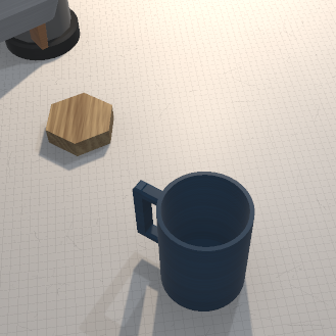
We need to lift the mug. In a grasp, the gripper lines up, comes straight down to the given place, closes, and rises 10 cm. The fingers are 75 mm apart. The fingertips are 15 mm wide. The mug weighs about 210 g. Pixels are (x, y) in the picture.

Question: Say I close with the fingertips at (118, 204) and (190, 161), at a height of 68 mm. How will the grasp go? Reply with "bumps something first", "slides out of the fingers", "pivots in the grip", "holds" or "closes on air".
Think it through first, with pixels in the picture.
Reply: Way in: clear.
The fingers overlap it by 15 mm from their tips.
Width at the pads: 12 mm
Once gripped, the pads press on it head-on.
Weight: about 210 g
Center of mass: (197, 244), 56 mm horizontally from the middle of where it's gripped
The pads can hold that.
Answer: holds
